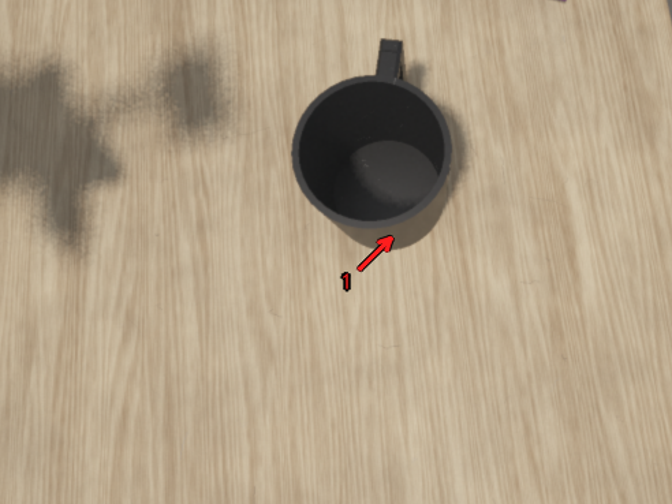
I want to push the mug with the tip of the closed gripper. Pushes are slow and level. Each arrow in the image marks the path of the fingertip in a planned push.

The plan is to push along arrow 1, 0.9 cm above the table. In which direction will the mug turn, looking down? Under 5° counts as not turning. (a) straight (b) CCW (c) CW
b
